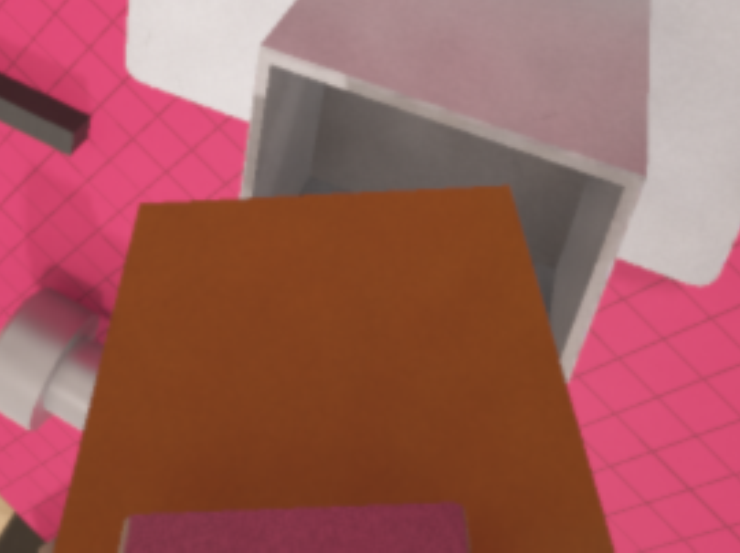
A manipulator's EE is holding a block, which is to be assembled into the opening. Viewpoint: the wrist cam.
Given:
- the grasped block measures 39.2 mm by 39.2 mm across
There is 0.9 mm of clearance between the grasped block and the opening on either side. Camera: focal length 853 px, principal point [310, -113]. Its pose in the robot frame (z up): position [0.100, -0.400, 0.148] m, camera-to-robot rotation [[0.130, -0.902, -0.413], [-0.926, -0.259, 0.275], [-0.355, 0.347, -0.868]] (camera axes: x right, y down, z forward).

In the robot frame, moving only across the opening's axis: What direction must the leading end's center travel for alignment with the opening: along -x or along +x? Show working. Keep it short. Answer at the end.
Move right ≈ 4.8 mm, along [-0.11, -0.99, 0.00]
Move farther from the camera ≈ -4.2 mm, along [-0.99, 0.11, 0.00]
x: 4.8 × -0.11 + -4.2 × -0.99 = 3.6 mm
Answer: +x
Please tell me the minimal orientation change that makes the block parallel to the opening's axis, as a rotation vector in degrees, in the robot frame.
[-21, 0, 0]
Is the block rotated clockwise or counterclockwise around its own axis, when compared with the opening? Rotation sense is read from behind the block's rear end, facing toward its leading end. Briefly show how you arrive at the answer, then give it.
Across its leading end, its midline runs from [164, 330] to [504, 315]
Matched to the opening, that would run from [163, 307] to [500, 339]
So it's rolled about 11° counterclockwise
Answer: Counterclockwise
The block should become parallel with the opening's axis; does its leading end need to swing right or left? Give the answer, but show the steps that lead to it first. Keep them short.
Leading end at [333, 323]
10 mm back along its center line: [335, 407]
If it were straight, that would be at [301, 398]
The difference has a component of 34.7 px right
At about 9.86 px/mm, that's 34.7 / 9.86 = 3.5 mm
Its rear end leans asin(3.5 / 10) = 20° that way, so its leading end points left
Answer: Right
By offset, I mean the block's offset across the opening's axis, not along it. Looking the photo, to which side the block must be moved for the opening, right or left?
Right
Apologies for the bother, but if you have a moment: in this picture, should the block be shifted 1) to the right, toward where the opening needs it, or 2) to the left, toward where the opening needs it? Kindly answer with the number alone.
1
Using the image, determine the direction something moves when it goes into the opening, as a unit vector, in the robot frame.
[0.00, 0.00, -1.00]
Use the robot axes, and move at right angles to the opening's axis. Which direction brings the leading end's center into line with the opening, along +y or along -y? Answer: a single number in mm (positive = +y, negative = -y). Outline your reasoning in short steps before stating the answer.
Move right ≈ 4.8 mm, along [-0.11, -0.99, 0.00]
Move farther from the camera ≈ -4.2 mm, along [-0.99, 0.11, 0.00]
y: 4.8 × -0.99 + -4.2 × 0.11 = -5.2 mm
Answer: -5.2
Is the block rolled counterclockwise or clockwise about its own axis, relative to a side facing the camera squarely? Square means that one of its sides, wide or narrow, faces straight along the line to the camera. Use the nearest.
Counterclockwise
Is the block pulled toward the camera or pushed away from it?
pushed
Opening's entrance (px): [404, 253]
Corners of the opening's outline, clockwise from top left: [269, 63], [625, 186], [532, 433], [237, 305]
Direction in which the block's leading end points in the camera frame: [0.00, -0.41, 0.91]
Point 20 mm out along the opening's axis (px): [354, 395]
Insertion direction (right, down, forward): [0.35, -0.35, 0.87]
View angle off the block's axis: 51°
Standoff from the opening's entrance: 10.2 mm
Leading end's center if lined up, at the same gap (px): [381, 319]
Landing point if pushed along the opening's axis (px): [360, 259]
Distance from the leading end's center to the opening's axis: 6.4 mm
